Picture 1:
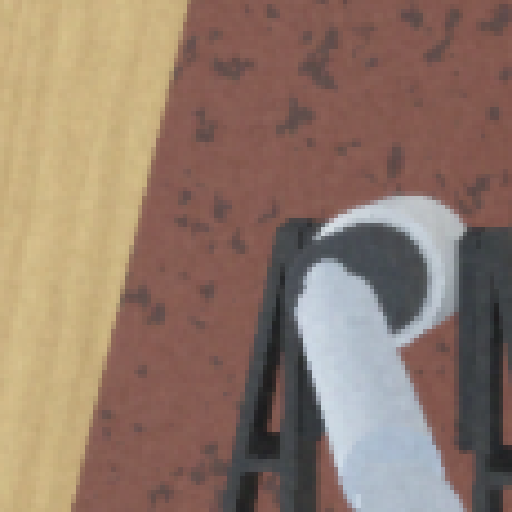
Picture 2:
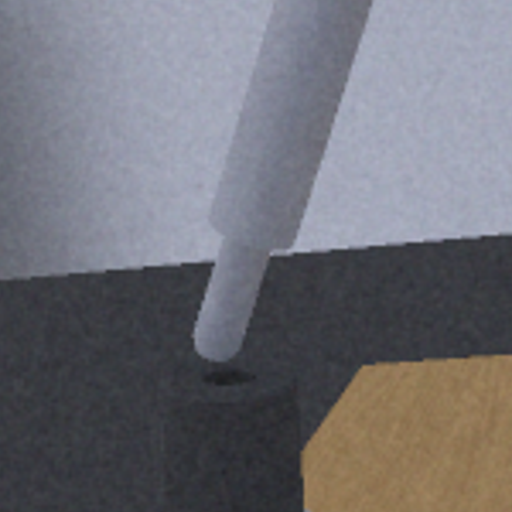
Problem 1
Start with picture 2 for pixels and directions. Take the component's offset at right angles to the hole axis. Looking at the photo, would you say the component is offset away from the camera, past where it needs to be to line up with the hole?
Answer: Yes
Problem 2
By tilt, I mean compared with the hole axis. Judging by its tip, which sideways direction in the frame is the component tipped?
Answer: Left
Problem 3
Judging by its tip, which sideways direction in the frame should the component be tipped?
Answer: Right
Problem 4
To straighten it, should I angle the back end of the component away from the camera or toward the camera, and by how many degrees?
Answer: Away from the camera, 11 degrees
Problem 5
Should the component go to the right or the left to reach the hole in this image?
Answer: The right
